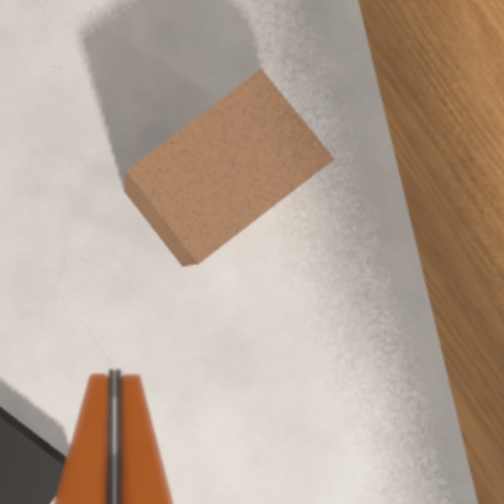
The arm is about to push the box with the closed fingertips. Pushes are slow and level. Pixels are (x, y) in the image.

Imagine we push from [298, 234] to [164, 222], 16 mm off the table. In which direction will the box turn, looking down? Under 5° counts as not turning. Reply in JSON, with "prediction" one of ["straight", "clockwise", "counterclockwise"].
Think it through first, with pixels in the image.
In the image, it goes mostly left.
The center of mass is at [218, 177]. Projected to the push's height, it's at [214, 181].
The push's line passes below the center of mass.
Pushing left, below the center of mass, turns it clockwise.
Answer: {"prediction": "clockwise"}
